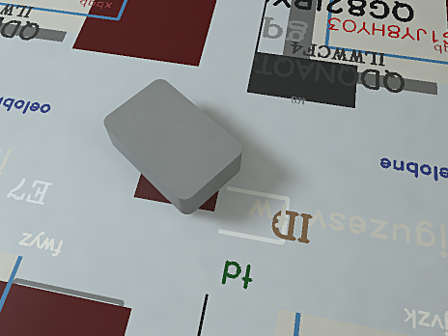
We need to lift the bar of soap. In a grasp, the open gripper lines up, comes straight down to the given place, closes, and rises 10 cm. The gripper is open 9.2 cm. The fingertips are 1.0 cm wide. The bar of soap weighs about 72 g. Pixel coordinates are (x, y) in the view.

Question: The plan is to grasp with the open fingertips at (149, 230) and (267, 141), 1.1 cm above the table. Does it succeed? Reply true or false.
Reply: true
